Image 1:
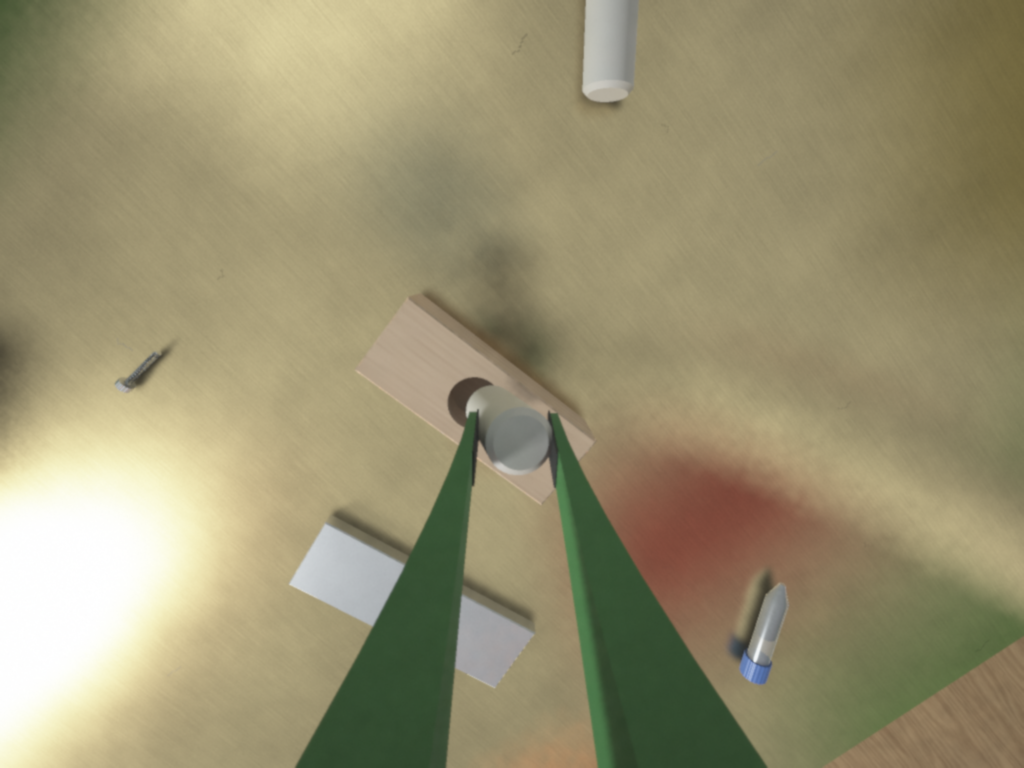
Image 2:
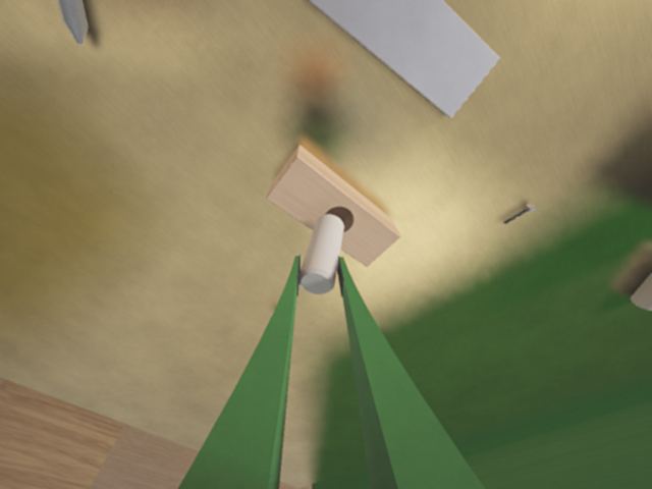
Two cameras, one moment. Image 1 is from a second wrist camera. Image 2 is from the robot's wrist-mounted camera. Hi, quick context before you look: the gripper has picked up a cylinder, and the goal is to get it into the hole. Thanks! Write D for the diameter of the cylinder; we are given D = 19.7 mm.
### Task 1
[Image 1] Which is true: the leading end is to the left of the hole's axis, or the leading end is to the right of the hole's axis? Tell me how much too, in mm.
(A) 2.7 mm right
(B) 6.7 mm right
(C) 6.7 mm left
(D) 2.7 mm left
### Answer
B
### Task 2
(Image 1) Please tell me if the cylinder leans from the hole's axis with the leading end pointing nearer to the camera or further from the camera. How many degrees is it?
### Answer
8° further
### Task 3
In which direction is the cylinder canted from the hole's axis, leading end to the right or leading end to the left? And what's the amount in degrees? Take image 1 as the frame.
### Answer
9° left
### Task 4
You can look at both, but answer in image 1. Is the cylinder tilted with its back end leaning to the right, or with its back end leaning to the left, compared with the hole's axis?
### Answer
Right
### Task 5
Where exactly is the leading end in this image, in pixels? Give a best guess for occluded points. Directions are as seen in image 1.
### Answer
[490, 409]
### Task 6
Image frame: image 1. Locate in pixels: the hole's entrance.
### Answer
[474, 403]
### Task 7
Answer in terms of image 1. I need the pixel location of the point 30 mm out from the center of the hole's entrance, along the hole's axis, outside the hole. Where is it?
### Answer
[470, 426]
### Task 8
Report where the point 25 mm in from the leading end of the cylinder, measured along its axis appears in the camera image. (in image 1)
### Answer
[502, 422]
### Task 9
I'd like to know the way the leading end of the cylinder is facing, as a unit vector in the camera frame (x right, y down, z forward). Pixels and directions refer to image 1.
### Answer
[-0.20, -0.12, 0.97]
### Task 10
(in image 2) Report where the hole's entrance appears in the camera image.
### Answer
[338, 220]
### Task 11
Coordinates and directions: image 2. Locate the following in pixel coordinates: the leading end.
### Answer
[329, 225]
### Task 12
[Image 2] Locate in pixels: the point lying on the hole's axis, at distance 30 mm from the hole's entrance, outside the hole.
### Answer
[342, 242]
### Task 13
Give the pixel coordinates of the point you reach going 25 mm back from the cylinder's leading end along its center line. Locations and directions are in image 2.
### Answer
[324, 247]
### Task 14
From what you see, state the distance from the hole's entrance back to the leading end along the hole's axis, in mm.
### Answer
7.8
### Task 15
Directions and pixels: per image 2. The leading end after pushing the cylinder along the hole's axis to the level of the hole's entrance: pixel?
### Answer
[329, 219]
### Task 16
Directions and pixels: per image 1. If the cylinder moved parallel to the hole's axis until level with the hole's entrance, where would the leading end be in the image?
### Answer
[491, 404]
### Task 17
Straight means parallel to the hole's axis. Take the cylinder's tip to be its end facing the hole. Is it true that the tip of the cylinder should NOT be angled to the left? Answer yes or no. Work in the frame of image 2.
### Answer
no
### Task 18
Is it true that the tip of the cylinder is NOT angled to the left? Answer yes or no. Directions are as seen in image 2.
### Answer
yes
